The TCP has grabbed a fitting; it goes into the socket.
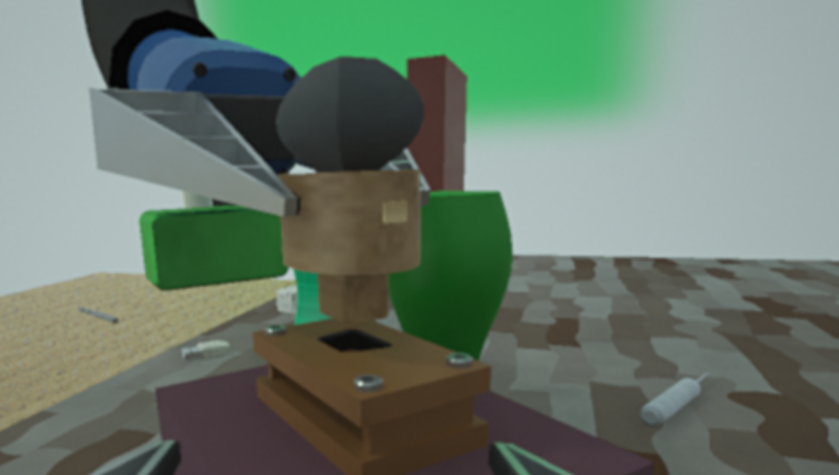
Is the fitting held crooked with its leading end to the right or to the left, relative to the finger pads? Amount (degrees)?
0.0°

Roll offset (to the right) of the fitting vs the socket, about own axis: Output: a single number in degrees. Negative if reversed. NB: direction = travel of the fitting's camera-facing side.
0.0

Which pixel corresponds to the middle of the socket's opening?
(351, 341)

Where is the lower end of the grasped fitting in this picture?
(351, 314)

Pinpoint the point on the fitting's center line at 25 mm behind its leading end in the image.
(348, 226)

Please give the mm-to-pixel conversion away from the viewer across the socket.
1.0

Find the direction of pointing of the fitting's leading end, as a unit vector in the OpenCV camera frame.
[0.04, 0.96, 0.26]

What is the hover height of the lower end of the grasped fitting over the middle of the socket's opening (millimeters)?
8.1

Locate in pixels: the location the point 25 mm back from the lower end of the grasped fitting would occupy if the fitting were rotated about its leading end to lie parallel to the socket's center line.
(348, 226)
